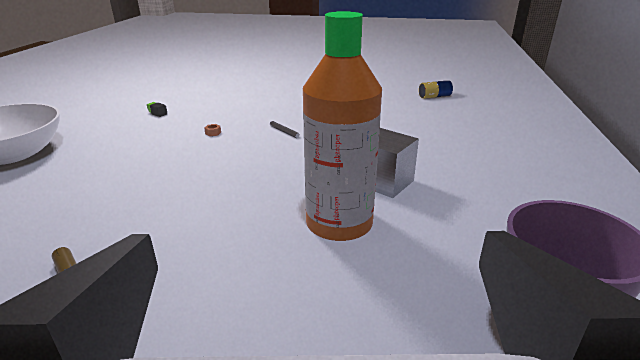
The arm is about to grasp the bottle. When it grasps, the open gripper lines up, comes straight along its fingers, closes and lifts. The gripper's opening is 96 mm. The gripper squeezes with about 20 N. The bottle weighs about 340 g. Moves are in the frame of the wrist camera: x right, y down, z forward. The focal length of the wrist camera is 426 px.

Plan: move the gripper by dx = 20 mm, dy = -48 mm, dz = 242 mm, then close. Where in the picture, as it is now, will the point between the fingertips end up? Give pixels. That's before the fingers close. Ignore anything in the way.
[342, 148]

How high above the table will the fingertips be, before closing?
79 mm

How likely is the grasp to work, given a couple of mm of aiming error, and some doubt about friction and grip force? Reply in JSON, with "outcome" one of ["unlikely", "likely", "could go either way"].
{"outcome": "likely"}
